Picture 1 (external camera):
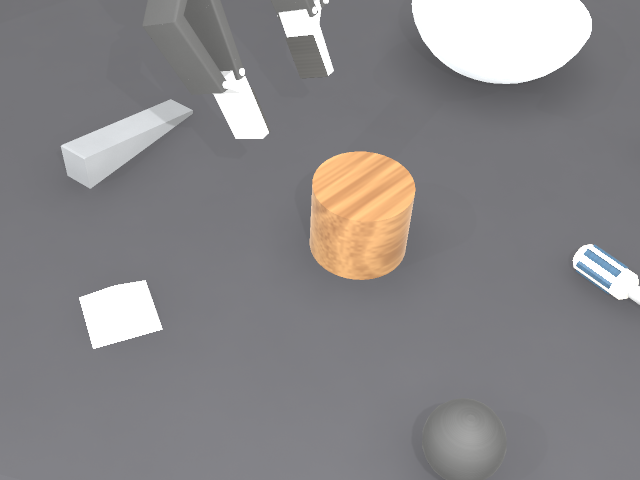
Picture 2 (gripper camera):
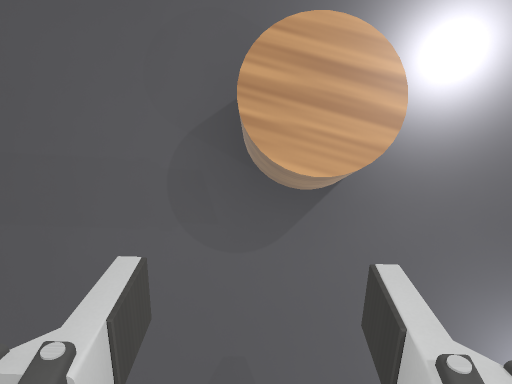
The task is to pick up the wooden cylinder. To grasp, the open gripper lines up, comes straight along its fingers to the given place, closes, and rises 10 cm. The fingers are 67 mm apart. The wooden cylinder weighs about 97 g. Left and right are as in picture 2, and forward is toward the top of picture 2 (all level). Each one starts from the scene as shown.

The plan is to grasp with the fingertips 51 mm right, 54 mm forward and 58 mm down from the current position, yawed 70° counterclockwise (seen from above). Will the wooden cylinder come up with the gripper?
No

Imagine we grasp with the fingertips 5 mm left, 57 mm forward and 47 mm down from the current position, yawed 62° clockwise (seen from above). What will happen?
It slips out as the fingers close.
